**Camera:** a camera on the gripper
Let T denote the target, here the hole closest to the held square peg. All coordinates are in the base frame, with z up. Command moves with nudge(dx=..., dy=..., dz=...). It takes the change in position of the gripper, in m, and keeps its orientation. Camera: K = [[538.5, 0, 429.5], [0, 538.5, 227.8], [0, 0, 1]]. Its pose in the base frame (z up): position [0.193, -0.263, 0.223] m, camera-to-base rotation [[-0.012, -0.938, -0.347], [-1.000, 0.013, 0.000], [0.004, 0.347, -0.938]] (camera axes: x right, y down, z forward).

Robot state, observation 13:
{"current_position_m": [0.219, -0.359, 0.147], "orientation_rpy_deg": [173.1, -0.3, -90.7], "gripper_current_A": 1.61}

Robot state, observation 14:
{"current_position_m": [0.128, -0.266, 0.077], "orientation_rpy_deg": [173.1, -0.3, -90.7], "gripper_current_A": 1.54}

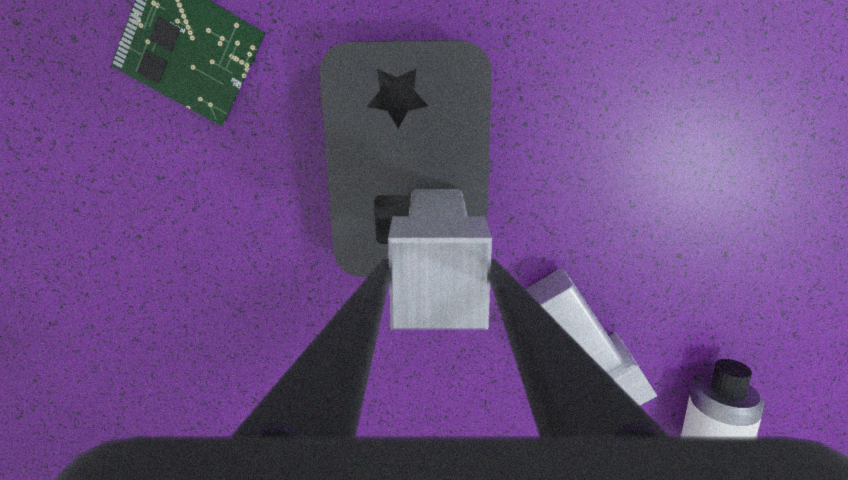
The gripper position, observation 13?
[0.219, -0.359, 0.147]
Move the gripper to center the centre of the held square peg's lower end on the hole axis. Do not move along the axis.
nudge(dx=-0.003, dy=0.014, dz=0.000)
